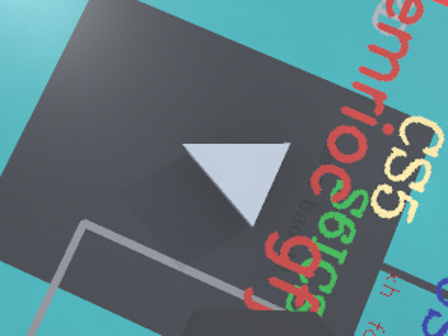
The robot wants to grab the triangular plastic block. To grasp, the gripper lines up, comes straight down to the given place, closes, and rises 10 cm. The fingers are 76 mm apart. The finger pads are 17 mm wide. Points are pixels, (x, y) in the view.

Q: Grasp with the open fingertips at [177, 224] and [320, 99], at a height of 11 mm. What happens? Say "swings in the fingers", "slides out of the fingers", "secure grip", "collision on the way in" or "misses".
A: secure grip
